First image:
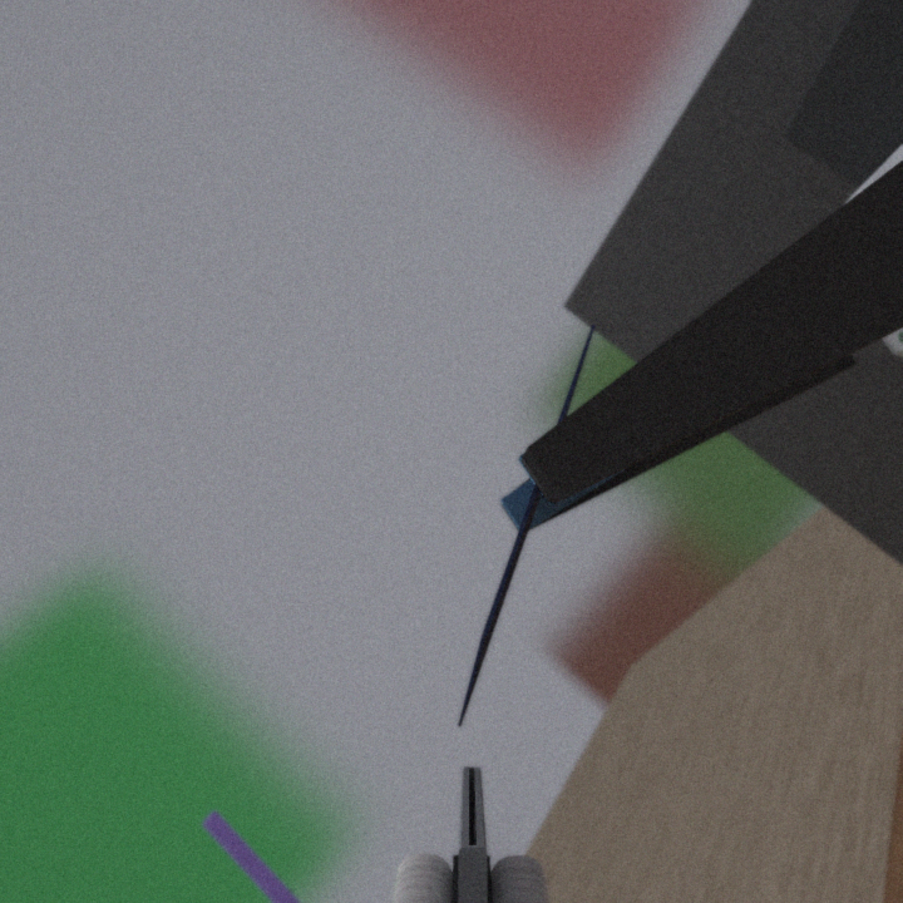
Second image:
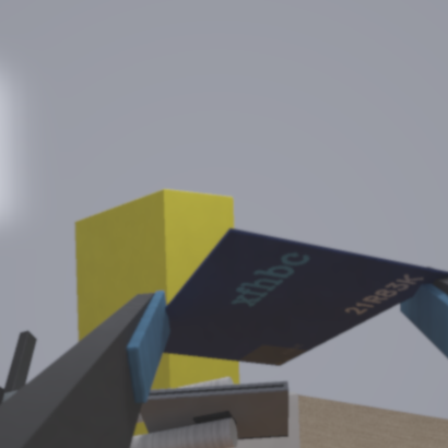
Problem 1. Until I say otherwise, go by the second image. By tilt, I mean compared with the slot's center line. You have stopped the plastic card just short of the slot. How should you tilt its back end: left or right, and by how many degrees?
Left, 22°
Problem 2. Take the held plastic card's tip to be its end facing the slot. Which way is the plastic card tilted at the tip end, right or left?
Left
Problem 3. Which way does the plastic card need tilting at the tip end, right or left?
Right
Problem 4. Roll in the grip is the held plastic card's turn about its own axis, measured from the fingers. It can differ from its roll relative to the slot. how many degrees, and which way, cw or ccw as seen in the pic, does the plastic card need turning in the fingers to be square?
5° ccw
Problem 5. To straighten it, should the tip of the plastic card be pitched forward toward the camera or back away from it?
The tip should be pitched forward toward the camera.
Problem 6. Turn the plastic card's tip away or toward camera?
toward
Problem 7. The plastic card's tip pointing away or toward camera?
away
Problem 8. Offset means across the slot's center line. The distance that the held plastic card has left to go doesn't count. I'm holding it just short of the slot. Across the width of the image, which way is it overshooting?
To the right.
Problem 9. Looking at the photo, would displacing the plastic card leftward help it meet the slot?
Yes
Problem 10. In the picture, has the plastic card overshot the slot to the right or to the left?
It has overshot to the right.
